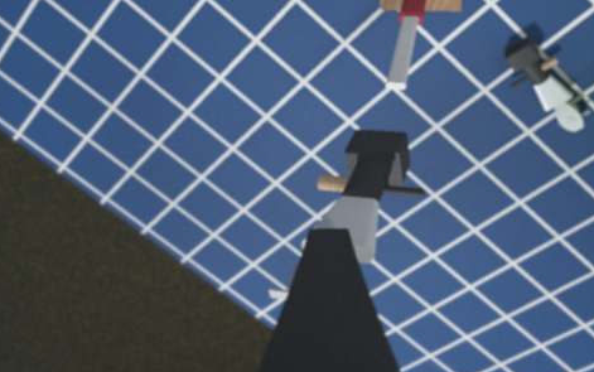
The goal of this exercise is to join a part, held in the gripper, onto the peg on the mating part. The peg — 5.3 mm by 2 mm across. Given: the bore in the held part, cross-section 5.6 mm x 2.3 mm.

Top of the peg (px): (395, 86)
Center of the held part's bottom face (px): (383, 146)
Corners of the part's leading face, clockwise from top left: (354, 128), (407, 131), (410, 164), (359, 160)
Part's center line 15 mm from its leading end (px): (365, 187)
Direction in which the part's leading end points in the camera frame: [0.29, -0.47, 0.84]
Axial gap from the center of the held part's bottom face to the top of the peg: 28.0 mm
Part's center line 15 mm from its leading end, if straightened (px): (373, 188)
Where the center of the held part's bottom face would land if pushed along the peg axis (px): (396, 86)
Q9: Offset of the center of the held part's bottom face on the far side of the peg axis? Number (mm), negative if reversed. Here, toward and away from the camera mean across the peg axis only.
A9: 0.0
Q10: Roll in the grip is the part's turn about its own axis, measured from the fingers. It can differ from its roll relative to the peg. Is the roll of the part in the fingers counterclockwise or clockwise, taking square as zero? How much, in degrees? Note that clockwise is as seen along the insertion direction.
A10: 7 degrees counterclockwise
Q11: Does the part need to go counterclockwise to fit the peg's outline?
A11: No
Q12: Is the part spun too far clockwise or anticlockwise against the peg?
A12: anticlockwise
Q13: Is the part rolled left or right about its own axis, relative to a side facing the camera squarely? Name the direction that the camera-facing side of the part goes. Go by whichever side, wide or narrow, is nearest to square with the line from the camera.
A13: Left
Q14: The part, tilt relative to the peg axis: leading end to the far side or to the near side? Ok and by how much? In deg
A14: 1 degree to the near side
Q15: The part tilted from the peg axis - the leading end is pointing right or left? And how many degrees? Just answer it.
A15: 7 degrees right
